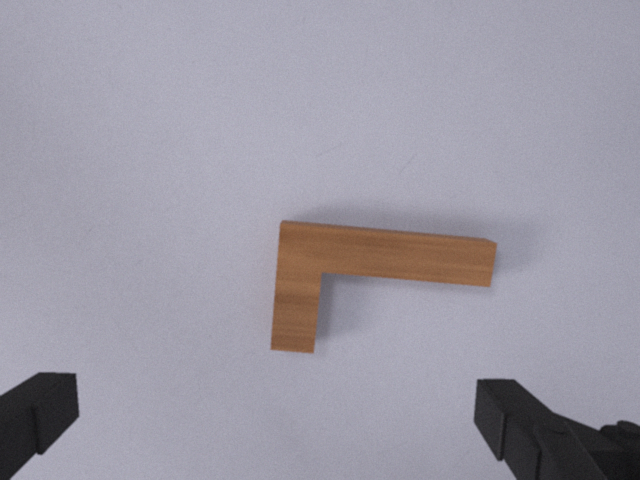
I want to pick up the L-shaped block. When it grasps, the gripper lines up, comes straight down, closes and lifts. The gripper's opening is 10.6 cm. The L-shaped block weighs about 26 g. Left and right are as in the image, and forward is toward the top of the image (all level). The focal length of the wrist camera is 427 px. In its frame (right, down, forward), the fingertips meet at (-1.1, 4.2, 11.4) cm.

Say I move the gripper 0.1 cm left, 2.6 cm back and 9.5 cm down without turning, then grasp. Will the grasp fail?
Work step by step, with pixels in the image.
Open fingertips: (187, 343) and (400, 346)
Their height above the table: 0.9 cm
Way in: clear.
The fingers overlap it by 0.5 cm from their tips.
Width at the pads: 2.1 cm
Once gripped, the pads press on it head-on.
Weight: about 26 g
Center of mass: (358, 268), 4.9 cm horizontally from the middle of where it's gripped
The pads can hold that.
Answer: No

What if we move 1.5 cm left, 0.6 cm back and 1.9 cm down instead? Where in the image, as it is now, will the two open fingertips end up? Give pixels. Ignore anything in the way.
(64, 381) and (403, 386)

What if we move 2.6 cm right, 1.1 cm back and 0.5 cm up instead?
(173, 444) and (577, 449)

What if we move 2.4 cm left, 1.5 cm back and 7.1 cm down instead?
(116, 342) and (358, 346)

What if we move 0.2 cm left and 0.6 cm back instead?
(73, 416) and (466, 421)

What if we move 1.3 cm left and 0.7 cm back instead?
(31, 417) and (423, 422)

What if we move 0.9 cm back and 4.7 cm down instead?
(149, 353) and (428, 357)
